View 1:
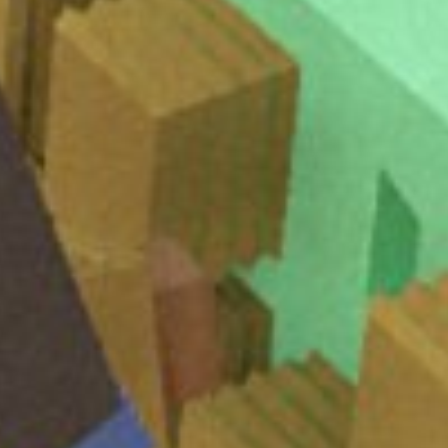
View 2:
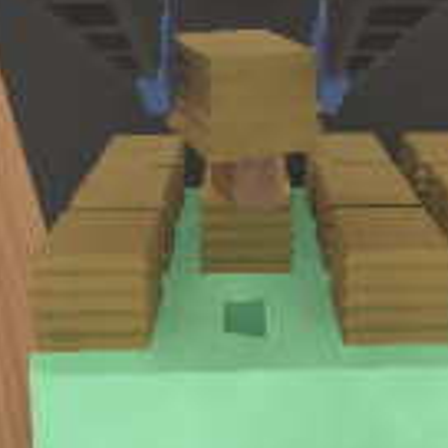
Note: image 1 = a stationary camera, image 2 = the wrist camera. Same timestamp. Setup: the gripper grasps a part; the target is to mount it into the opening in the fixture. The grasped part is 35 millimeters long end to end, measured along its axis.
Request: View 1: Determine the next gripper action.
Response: Tilt the part's rear end 2° down in the image and 3° farther from the camera, pivoting on its tip. Roll it 21° clockwise, as seen from its rear end. Move the part 2 mm farther from the camera. Then guide it straight in.
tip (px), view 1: (198, 324)
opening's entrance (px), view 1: (389, 252)
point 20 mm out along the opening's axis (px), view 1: (256, 303)
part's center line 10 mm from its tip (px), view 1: (130, 346)
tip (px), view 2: (240, 195)
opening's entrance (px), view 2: (246, 315)
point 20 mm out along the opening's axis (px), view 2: (246, 233)
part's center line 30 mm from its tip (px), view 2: (239, 66)
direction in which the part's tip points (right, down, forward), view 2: [-0.01, 0.97, 0.23]
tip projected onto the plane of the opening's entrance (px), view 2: (241, 318)
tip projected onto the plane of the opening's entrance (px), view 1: (397, 248)
